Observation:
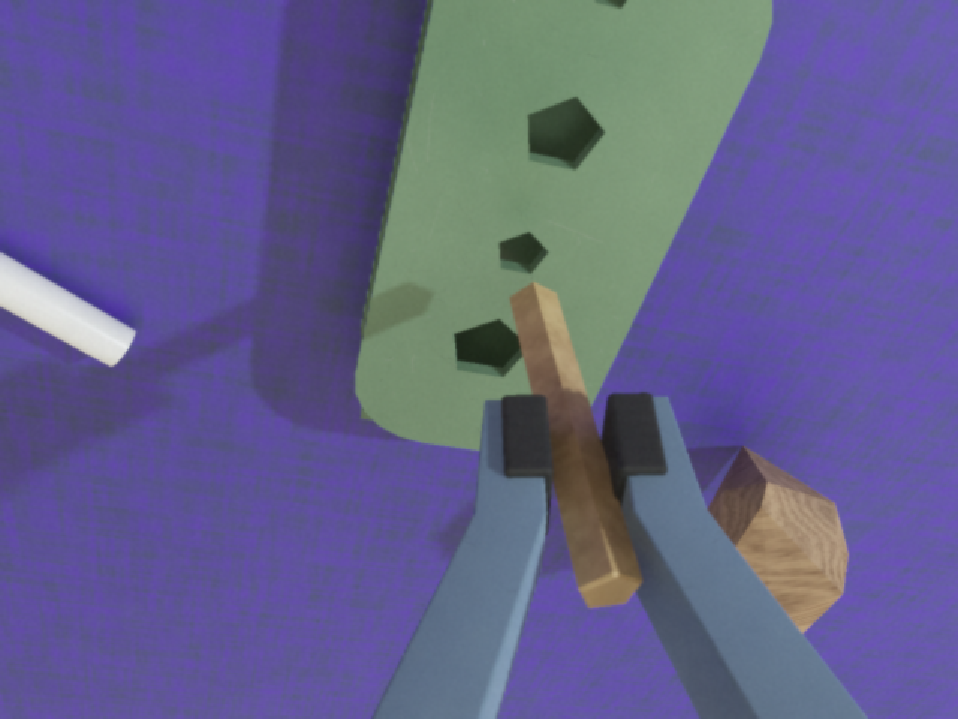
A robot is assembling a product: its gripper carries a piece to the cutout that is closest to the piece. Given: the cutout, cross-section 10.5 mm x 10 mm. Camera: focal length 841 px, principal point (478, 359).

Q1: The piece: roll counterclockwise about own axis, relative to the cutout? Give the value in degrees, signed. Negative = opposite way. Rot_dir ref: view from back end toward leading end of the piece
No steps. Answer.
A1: 15

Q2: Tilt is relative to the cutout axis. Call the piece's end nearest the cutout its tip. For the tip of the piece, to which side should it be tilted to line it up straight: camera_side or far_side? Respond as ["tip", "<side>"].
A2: ["tip", "far_side"]

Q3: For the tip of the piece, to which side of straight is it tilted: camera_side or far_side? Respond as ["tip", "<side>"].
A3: ["tip", "camera_side"]

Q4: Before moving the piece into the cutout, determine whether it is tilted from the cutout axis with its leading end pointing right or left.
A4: Left

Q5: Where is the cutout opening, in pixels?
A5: (522, 253)

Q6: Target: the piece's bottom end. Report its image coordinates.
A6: (532, 299)

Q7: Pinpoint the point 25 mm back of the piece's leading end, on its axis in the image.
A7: (557, 395)

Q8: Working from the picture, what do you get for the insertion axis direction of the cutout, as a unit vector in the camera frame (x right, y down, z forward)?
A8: [-0.03, -0.68, 0.73]

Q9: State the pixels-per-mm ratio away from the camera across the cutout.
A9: 4.0

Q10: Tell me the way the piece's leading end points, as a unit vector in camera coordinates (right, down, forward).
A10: [-0.12, -0.69, 0.71]

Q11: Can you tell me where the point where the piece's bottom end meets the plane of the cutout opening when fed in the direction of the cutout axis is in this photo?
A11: (526, 252)

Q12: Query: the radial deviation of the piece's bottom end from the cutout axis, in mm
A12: 1 mm
